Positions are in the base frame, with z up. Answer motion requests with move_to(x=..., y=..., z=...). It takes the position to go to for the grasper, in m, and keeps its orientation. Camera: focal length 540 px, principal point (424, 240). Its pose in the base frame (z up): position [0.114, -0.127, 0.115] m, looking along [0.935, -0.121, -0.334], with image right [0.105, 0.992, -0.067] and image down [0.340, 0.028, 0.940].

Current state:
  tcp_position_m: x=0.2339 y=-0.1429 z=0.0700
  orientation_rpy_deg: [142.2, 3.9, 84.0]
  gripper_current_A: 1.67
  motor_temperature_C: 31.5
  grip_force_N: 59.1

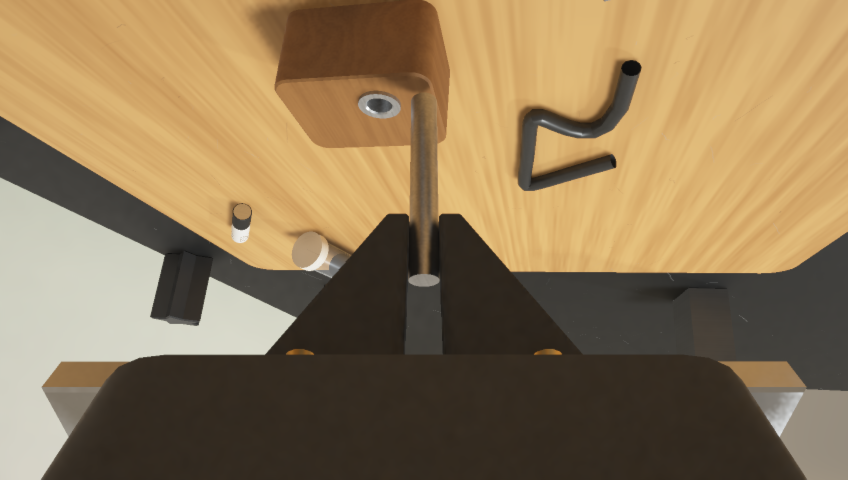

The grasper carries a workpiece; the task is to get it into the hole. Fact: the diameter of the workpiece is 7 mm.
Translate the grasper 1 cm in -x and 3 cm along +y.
move_to(x=0.2239, y=-0.1129, z=0.0700)

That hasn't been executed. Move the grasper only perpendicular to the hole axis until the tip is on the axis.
move_to(x=0.2422, y=-0.1572, z=0.0700)
